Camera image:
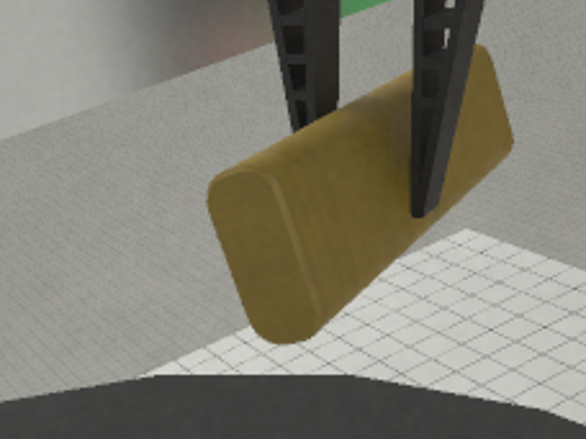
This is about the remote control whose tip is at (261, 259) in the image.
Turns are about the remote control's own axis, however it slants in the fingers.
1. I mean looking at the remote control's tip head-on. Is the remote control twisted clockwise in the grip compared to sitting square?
no
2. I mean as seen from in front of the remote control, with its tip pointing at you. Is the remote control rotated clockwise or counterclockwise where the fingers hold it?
counterclockwise
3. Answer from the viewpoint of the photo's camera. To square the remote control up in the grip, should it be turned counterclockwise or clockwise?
clockwise
